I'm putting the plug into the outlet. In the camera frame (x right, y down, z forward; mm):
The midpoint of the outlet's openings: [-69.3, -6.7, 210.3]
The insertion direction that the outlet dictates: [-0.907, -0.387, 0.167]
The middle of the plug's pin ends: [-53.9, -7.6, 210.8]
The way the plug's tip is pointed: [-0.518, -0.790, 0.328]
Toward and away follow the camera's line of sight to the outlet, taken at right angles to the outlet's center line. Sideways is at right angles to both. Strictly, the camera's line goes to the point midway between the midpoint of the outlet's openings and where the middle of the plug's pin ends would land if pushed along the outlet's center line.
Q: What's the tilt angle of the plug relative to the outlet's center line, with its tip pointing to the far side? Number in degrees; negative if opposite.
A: 9.9

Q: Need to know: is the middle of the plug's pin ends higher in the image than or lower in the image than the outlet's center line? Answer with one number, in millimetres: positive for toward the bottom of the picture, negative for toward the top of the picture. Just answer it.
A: -7.1

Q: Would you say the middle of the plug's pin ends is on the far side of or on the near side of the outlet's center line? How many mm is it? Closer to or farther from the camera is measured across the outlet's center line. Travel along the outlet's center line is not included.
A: 2.1 mm to the far side

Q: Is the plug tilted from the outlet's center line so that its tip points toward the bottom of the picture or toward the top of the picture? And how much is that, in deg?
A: 32.6° up
